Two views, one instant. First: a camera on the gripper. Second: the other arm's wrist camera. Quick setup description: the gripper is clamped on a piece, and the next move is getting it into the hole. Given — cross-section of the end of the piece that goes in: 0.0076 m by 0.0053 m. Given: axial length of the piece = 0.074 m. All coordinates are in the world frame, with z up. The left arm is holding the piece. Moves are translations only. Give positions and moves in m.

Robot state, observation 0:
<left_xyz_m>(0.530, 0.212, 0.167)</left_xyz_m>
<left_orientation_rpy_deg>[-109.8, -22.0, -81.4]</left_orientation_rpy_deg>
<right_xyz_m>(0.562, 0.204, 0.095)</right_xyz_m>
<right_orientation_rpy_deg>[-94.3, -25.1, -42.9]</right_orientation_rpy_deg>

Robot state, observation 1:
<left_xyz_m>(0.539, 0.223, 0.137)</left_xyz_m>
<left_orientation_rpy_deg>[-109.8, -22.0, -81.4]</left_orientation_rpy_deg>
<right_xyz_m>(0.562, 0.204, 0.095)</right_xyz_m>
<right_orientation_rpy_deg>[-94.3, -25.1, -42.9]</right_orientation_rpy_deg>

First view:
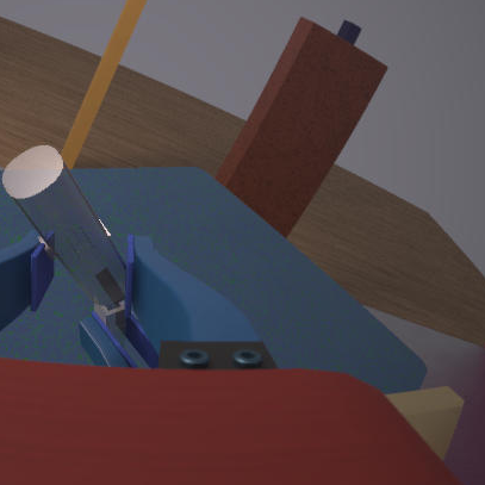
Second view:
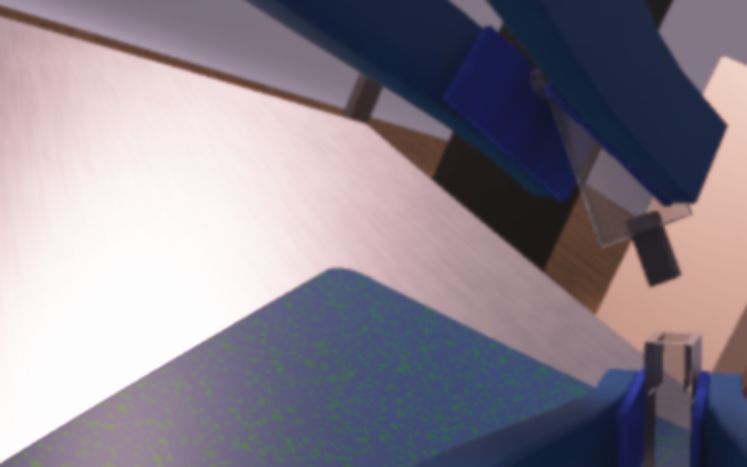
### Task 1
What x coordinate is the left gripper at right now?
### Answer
0.539 m

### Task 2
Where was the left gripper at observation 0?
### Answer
(0.530, 0.212, 0.167)

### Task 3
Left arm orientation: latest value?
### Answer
[-109.8, -22.0, -81.4]
